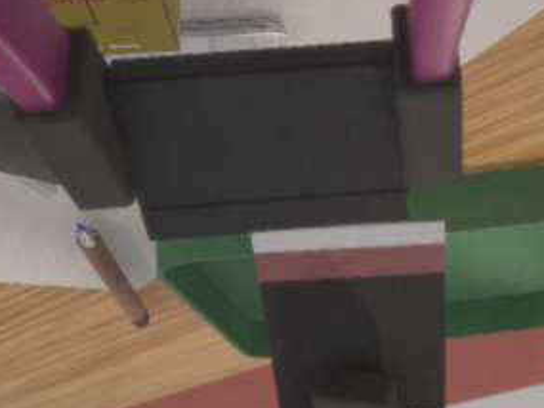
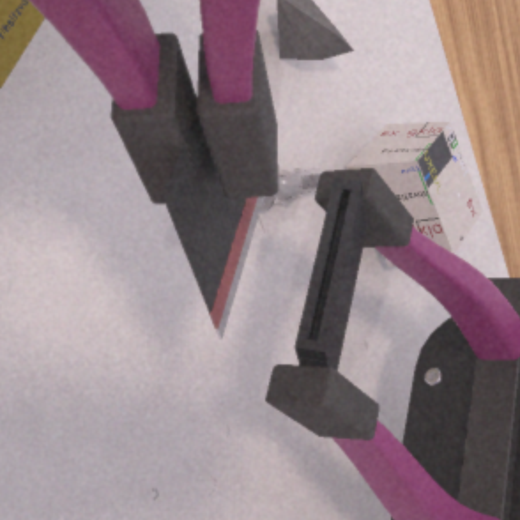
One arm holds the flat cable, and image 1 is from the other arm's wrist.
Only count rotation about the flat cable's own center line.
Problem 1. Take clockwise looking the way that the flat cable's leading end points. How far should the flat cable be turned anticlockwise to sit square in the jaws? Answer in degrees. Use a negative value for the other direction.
15
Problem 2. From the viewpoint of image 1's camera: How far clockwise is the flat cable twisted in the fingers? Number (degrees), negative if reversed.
-15
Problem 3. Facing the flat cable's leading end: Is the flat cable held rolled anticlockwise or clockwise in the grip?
Anticlockwise
